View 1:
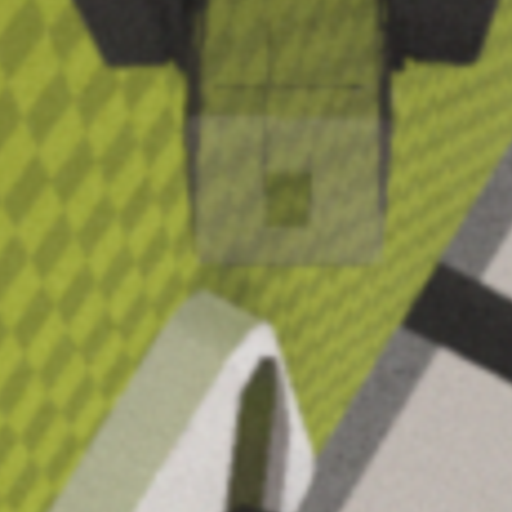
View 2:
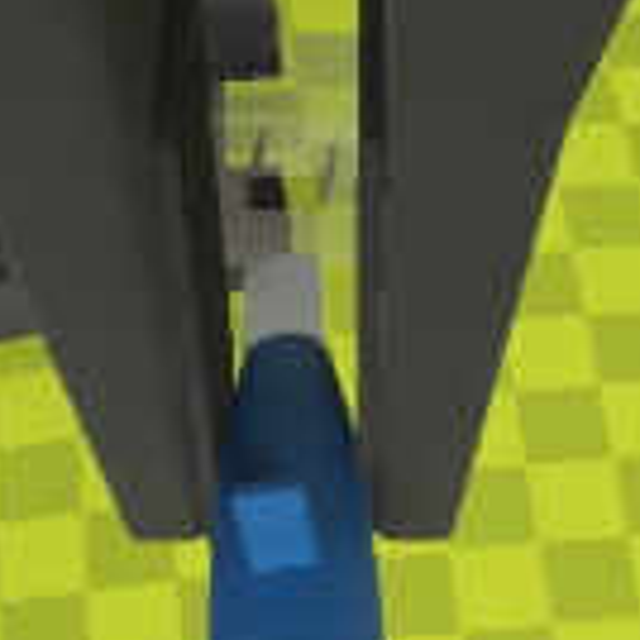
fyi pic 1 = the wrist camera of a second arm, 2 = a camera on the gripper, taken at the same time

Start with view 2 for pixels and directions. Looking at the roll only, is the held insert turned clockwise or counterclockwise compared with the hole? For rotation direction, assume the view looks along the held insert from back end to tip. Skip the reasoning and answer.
counterclockwise
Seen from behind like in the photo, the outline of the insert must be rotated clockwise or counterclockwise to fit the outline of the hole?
clockwise
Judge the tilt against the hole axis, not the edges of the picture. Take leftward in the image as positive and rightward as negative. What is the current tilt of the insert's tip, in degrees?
8°
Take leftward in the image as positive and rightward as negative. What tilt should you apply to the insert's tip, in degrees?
-8°
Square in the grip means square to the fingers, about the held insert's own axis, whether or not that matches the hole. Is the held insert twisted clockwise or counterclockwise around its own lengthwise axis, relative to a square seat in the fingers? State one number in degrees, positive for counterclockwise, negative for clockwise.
9
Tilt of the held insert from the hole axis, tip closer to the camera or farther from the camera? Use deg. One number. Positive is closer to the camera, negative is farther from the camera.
4
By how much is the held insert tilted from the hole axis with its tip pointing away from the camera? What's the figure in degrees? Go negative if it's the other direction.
-4
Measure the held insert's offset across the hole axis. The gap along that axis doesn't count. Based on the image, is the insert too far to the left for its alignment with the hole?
No
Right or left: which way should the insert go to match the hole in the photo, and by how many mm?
Left, 1.1 mm
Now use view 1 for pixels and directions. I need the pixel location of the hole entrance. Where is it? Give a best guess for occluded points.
(287, 199)
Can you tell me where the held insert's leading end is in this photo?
(271, 364)
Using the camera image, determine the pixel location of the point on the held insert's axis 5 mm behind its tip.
(261, 448)
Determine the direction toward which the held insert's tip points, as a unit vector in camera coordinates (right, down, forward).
[0.10, -0.94, 0.31]
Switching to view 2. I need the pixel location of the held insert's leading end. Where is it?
(282, 259)
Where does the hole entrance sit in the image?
(284, 193)
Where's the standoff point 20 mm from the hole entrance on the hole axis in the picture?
(251, 310)
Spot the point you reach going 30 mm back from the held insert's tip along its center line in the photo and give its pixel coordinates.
(292, 539)
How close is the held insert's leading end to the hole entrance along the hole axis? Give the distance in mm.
10.4 mm
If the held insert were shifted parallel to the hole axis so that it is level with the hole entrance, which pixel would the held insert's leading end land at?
(298, 202)
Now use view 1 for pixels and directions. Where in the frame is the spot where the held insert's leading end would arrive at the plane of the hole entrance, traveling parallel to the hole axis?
(275, 208)
